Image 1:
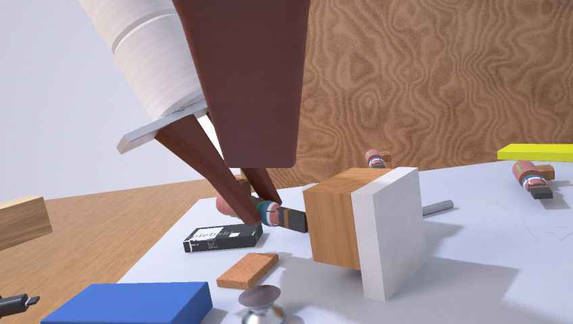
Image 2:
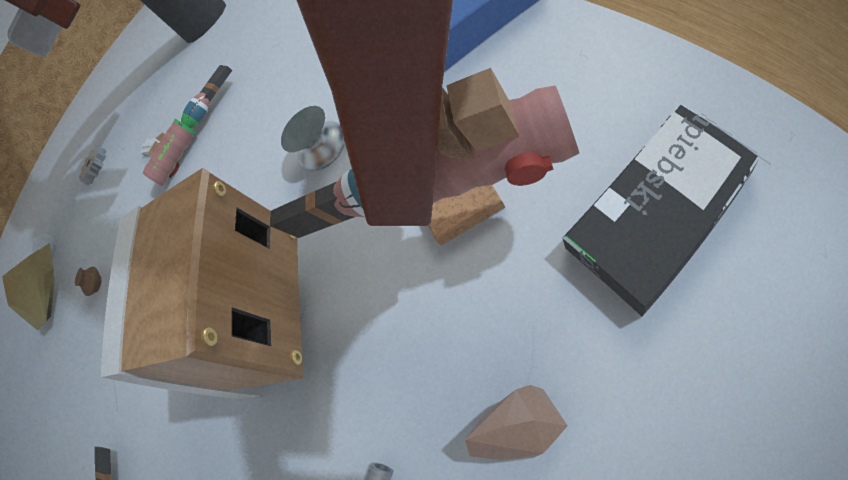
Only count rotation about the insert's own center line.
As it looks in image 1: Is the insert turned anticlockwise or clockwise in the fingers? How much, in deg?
clockwise, 14°
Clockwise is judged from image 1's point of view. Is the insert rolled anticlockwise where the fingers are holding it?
no
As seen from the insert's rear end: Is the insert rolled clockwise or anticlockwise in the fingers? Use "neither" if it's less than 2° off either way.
anticlockwise
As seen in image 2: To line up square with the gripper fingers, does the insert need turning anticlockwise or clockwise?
clockwise
